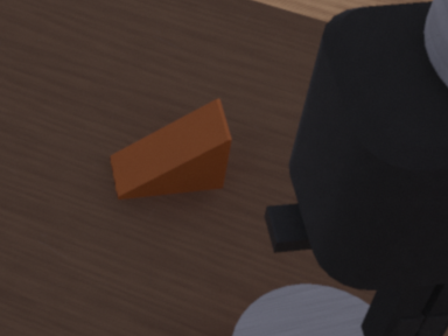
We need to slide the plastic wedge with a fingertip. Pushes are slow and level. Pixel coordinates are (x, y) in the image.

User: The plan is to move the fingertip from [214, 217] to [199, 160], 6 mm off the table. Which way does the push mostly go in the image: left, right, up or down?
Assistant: up

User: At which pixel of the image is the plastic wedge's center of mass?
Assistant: [183, 155]

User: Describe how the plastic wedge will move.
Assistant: It slides, and turns counterclockwise by about 25° (seen from above).
